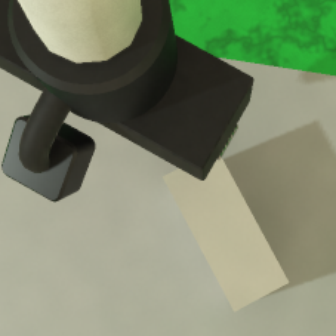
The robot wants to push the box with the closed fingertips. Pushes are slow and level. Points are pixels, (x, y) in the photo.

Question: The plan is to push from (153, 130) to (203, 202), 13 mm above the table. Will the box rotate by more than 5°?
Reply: No
